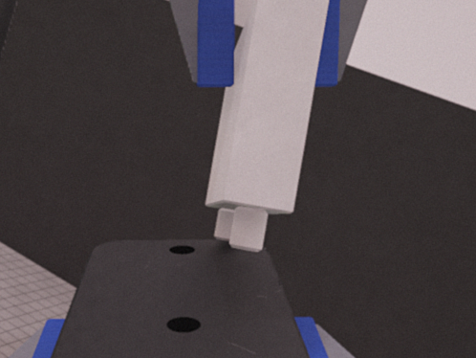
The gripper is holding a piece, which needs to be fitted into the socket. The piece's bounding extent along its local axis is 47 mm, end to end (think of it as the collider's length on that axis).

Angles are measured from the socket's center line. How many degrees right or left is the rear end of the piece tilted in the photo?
9° right.
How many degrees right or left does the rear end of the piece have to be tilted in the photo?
9° left.
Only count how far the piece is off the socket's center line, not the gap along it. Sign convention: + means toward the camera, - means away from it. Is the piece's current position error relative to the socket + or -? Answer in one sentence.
The error is -.
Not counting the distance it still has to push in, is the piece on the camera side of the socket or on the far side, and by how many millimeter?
On the far side, 5.2 mm.
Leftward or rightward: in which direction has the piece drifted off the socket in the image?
Rightward
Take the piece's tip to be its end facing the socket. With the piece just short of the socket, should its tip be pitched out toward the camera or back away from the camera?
Back away from the camera
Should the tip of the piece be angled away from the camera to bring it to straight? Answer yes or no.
yes
